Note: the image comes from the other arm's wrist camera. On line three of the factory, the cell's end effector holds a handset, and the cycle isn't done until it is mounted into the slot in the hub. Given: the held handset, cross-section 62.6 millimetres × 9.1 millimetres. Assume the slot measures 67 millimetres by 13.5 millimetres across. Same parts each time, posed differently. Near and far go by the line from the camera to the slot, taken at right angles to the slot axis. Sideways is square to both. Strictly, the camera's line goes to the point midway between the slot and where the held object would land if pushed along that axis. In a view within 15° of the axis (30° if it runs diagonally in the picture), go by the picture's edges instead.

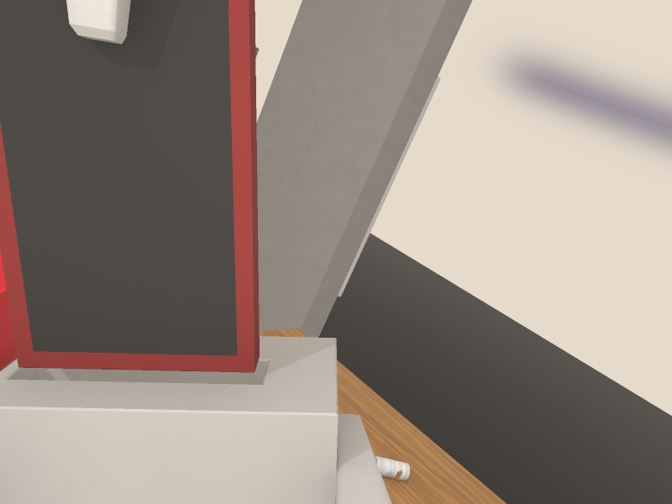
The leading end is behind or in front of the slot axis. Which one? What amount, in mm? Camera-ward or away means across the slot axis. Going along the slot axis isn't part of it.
0.0 mm

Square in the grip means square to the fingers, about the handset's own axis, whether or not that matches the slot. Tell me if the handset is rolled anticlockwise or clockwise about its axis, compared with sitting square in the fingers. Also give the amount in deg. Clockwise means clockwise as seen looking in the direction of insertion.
0.0 deg

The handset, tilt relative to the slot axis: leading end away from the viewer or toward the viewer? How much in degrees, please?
0.0 deg
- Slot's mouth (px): (143, 368)
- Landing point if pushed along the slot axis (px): (143, 368)
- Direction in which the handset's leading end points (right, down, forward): [-0.03, 0.96, 0.26]

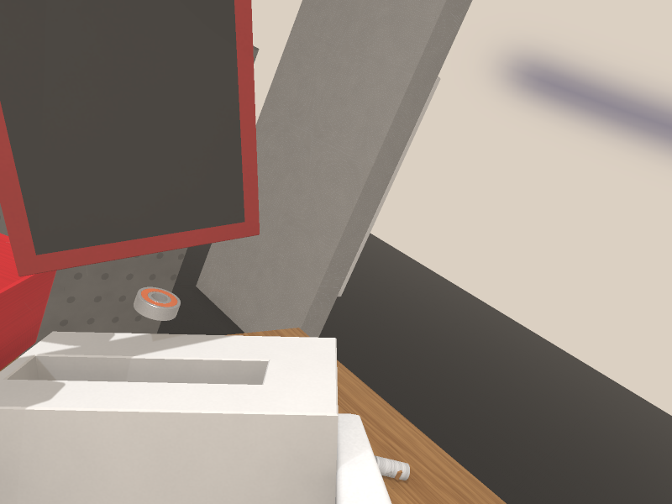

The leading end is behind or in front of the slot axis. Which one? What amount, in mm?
9.8 mm behind

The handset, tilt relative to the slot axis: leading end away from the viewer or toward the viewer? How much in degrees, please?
7.7 deg away
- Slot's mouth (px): (143, 368)
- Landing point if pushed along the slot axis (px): (156, 351)
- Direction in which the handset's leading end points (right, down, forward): [-0.03, 0.92, 0.40]

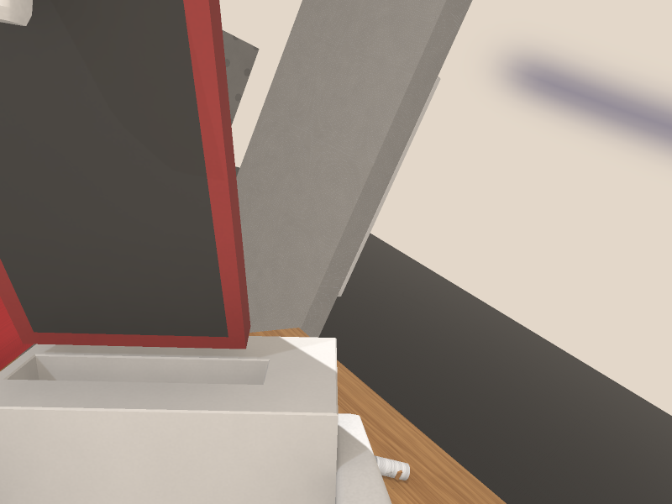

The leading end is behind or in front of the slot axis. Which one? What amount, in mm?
9.5 mm behind

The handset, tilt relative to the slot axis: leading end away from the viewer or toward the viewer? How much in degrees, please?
19.4 deg away
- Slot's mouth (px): (143, 368)
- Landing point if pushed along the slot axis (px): (141, 353)
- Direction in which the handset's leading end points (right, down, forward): [-0.03, 0.81, 0.59]

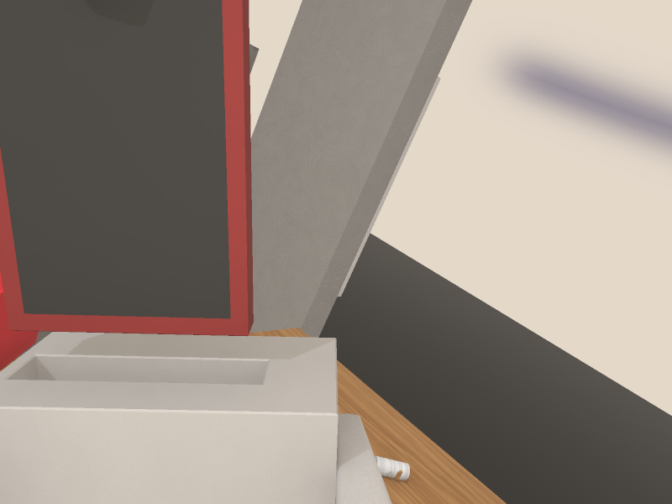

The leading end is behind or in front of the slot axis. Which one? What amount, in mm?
1.8 mm behind

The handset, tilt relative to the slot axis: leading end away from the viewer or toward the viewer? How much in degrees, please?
0.0 deg
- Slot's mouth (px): (143, 368)
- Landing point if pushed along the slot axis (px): (139, 366)
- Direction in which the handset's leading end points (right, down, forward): [-0.03, 0.96, 0.26]
